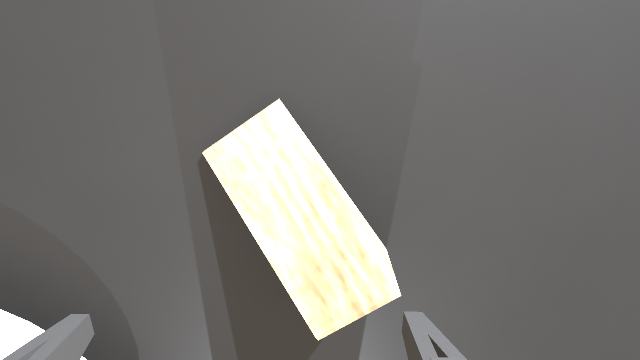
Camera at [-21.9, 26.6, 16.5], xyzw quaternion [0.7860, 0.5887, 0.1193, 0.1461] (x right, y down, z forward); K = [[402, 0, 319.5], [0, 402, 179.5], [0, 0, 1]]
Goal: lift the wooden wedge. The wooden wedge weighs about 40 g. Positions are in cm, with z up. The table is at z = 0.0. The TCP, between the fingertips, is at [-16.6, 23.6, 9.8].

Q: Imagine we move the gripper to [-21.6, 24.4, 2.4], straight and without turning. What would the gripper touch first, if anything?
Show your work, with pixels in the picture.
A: Path of the gripper's tip: [248, 322] to [254, 50]
Height above the table: 9.8 cm to 2.4 cm
Nothing is in the way.
Answer: Nothing

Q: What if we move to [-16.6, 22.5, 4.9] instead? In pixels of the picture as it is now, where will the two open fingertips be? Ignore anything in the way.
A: [139, 225] and [339, 225]

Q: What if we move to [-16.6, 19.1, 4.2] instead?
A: [55, 241] and [243, 240]

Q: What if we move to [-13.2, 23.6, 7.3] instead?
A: [191, 354] and [409, 352]

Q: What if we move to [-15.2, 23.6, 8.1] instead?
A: [151, 321] and [400, 320]

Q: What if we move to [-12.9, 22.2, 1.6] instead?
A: [201, 264] and [350, 263]
